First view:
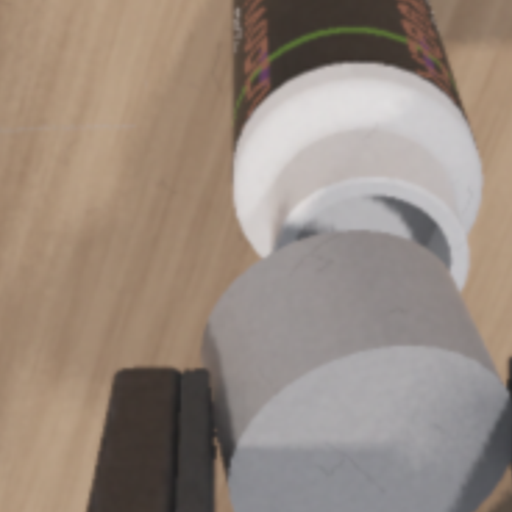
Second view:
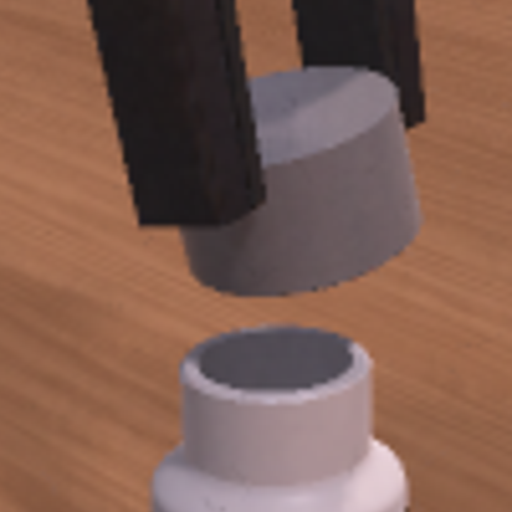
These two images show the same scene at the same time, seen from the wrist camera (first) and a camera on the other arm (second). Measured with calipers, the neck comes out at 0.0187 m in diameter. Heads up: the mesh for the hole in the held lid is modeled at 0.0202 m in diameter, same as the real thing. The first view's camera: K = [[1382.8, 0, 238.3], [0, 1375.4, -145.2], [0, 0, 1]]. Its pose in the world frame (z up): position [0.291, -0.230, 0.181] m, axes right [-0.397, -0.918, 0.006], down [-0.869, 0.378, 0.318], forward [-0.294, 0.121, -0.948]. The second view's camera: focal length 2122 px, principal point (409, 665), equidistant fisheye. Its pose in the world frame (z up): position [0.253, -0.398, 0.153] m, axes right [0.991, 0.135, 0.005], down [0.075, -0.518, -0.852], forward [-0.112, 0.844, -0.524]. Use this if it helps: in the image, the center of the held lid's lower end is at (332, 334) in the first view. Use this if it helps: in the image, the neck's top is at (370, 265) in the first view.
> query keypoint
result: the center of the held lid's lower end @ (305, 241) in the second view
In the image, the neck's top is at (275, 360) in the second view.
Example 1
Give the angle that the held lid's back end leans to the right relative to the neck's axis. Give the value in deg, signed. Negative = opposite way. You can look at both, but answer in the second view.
-11.1
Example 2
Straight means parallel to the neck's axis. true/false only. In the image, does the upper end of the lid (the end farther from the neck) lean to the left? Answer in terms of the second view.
true
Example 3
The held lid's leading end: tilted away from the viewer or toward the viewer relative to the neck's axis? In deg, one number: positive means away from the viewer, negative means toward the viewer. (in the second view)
5.2
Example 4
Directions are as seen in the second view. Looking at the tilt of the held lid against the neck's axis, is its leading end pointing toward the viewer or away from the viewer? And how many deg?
Away, 5.2°
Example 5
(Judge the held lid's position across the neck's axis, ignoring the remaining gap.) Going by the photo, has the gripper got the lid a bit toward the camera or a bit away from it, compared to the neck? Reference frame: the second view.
A bit away from the camera, 3 mm.
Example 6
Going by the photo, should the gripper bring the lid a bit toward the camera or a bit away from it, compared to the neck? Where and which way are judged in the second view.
A bit toward the camera, 3 mm.
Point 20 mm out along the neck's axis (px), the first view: (394, 414)
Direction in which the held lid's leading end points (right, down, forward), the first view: [-0.19, -0.41, 0.89]
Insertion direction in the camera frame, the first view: [-0.01, -0.32, 0.95]
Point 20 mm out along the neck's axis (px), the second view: (270, 165)
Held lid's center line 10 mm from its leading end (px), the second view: (283, 148)
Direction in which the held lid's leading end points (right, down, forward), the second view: [0.18, 0.78, 0.60]
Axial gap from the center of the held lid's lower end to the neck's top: 11 mm
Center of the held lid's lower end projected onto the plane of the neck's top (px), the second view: (306, 346)
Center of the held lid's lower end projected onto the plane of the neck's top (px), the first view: (323, 257)
